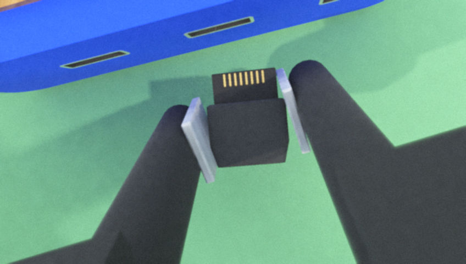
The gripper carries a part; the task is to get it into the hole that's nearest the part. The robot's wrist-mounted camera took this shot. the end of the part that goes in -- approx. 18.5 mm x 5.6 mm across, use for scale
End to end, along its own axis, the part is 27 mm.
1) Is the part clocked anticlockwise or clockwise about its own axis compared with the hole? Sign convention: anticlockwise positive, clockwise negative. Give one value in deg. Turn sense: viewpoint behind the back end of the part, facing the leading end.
0
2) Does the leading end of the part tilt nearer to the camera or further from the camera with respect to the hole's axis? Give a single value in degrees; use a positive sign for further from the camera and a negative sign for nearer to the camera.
1
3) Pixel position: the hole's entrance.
(219, 27)
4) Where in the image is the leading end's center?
(243, 71)
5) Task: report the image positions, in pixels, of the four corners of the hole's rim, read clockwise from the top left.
(186, 33), (249, 17), (251, 21), (191, 37)
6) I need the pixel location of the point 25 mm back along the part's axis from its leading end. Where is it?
(251, 156)
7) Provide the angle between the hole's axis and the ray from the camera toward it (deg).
77°
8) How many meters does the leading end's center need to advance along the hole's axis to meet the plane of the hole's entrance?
0.0147 m
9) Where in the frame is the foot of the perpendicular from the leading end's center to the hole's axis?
(230, 75)
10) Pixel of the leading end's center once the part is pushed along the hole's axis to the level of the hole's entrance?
(233, 22)
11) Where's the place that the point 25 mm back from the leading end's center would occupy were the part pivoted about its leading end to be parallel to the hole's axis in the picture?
(262, 154)
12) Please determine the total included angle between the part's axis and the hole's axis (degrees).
7°
